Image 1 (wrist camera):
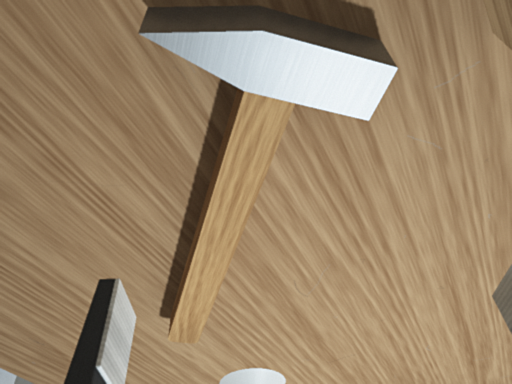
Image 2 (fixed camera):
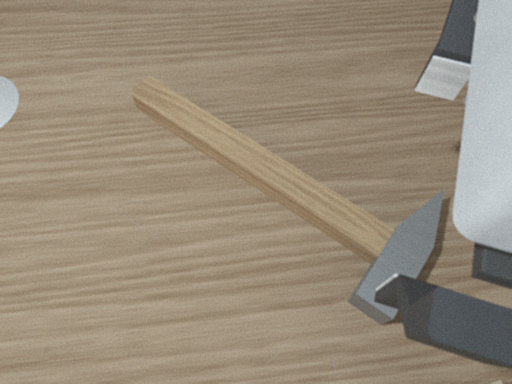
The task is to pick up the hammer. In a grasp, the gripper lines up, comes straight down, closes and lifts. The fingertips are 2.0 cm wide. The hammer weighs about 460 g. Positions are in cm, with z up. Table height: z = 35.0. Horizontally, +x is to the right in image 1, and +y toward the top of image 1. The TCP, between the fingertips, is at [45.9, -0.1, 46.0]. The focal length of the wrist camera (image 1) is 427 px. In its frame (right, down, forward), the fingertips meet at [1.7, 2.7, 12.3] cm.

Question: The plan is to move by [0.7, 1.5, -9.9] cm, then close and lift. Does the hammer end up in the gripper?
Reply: Yes.

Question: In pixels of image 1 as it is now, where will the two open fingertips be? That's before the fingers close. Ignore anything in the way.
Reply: [177, 80] and [426, 67]

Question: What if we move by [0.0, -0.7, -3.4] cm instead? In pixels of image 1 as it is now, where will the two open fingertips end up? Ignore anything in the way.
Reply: [149, 227] and [450, 209]
